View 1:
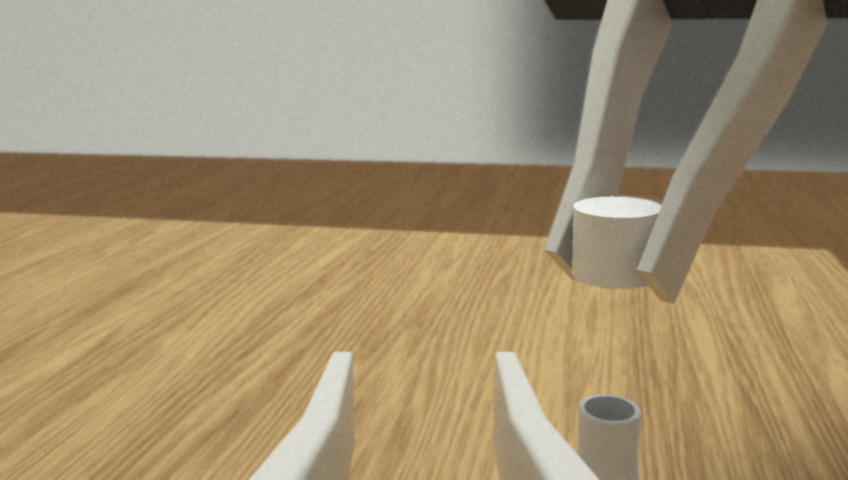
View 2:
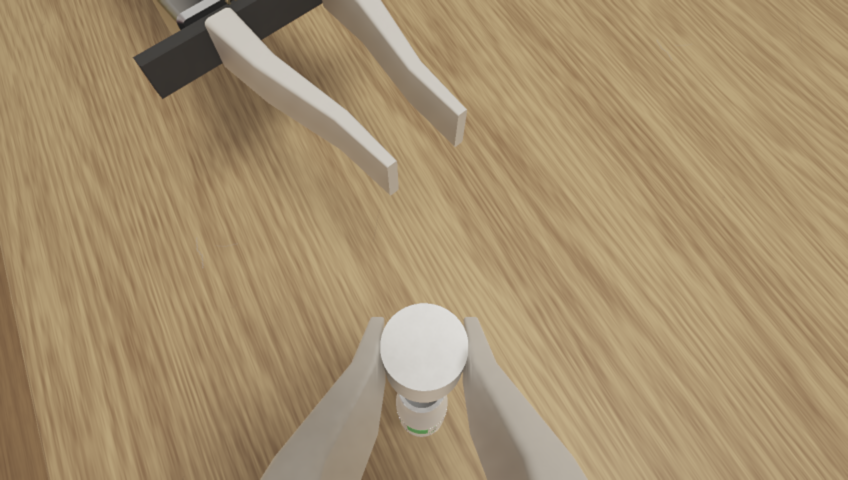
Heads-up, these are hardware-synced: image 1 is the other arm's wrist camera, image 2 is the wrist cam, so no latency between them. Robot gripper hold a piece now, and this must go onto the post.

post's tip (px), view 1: (609, 408)
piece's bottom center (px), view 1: (614, 274)
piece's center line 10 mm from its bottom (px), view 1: (616, 240)
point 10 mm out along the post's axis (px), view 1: (611, 377)
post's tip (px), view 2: (421, 387)
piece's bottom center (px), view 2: (423, 362)
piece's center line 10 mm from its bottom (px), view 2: (424, 354)
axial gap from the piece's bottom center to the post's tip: 41 mm
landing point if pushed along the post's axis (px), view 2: (423, 386)
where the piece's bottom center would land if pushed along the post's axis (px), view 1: (607, 408)
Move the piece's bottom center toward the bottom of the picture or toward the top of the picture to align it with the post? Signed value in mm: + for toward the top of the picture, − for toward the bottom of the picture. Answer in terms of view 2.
0
